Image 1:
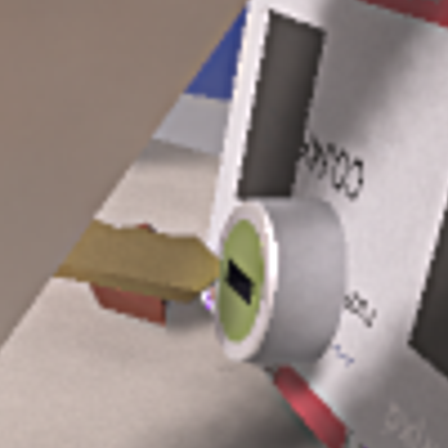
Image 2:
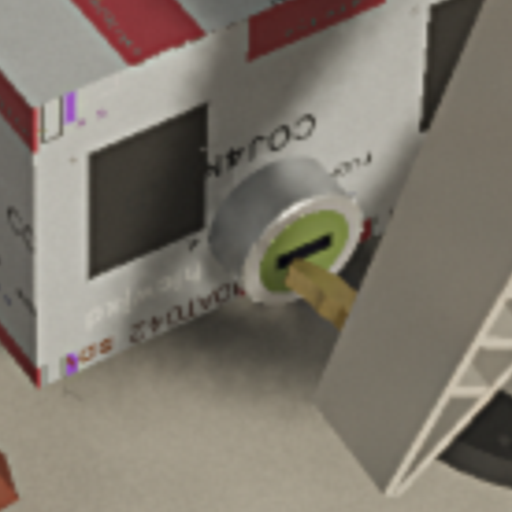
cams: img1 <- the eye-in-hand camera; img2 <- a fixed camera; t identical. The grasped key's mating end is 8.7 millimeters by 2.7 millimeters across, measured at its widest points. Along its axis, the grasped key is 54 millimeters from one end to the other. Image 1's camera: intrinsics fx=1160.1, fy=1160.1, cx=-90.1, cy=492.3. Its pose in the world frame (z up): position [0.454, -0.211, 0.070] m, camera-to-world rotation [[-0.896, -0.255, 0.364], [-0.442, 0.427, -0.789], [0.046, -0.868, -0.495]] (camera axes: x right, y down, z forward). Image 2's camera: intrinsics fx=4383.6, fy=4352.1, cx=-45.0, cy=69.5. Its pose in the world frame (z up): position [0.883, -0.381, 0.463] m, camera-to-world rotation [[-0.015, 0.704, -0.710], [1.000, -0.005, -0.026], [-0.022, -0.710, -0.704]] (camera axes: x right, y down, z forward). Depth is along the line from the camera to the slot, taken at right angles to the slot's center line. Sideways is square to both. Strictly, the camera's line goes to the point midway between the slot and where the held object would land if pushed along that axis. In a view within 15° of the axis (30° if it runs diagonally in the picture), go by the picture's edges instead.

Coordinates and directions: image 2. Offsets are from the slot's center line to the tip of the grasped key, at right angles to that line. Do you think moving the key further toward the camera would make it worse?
Yes

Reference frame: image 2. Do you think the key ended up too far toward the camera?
Yes

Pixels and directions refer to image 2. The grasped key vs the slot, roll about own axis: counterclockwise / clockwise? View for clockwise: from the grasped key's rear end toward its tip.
clockwise

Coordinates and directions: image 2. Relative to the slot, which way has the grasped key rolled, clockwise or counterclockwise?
clockwise

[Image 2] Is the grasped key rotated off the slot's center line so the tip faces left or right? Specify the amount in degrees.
5° left

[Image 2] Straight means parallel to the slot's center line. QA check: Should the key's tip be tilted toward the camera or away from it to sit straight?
The tip should be tilted 9° toward the camera.

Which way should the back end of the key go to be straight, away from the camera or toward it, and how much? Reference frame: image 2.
Away from the camera, 9 degrees.
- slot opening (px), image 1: (239, 282)
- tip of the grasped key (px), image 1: (214, 272)
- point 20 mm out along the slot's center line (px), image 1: (76, 279)
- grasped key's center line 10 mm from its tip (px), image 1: (138, 256)
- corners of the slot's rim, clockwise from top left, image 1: (229, 257), (254, 282), (249, 307), (225, 281)
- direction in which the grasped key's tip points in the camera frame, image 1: [0.97, 0.16, 0.18]
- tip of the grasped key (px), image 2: (297, 268)
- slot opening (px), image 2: (304, 251)
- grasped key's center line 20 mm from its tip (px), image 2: (379, 342)
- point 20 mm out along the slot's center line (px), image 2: (386, 345)
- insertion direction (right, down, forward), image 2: [-0.50, -0.60, 0.62]
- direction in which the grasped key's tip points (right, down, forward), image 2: [-0.49, -0.46, 0.74]
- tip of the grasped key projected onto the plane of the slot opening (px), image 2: (288, 257)
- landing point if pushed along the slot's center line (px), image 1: (232, 273)
